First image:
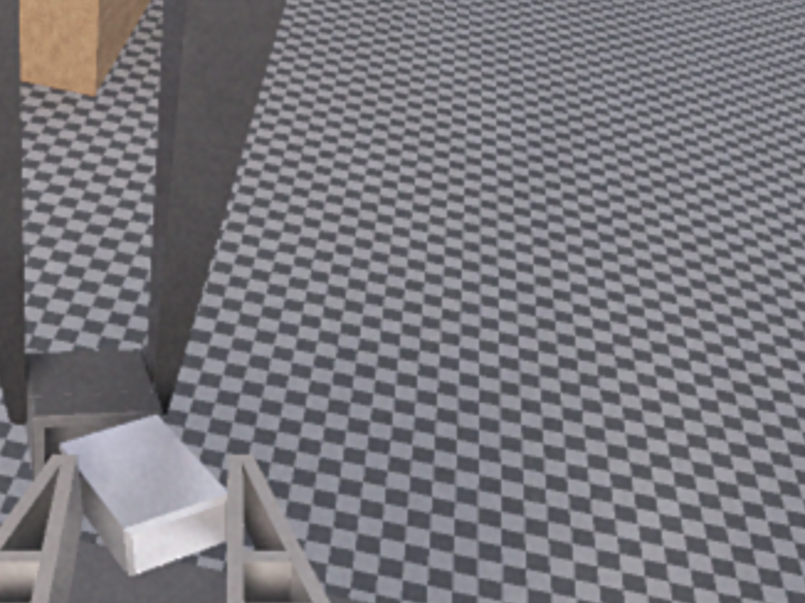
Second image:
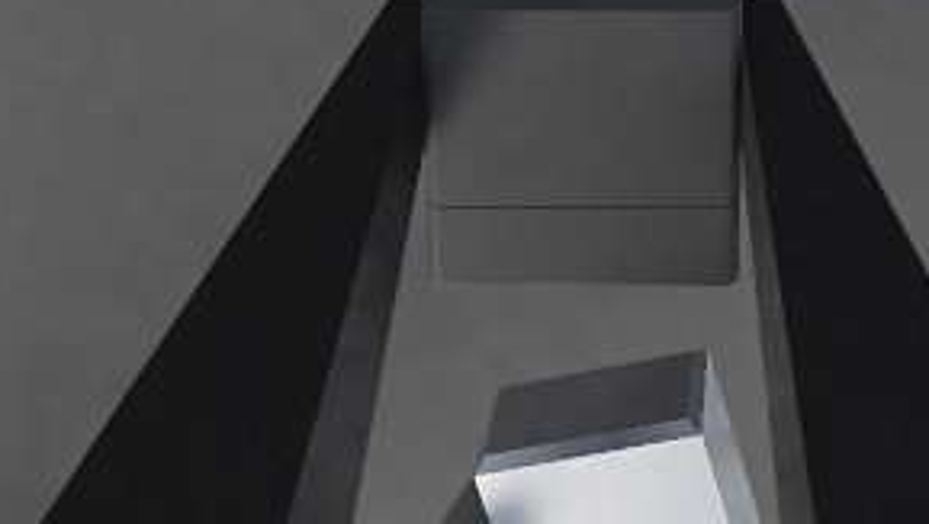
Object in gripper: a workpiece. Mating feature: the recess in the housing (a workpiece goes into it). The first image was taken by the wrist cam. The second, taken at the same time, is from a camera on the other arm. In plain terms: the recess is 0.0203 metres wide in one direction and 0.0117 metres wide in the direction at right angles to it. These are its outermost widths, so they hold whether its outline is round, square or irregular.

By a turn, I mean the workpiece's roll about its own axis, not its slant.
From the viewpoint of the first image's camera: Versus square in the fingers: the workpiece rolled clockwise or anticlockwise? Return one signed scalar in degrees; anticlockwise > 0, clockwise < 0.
0
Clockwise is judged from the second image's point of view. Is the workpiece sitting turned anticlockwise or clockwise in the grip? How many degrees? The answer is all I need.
0°
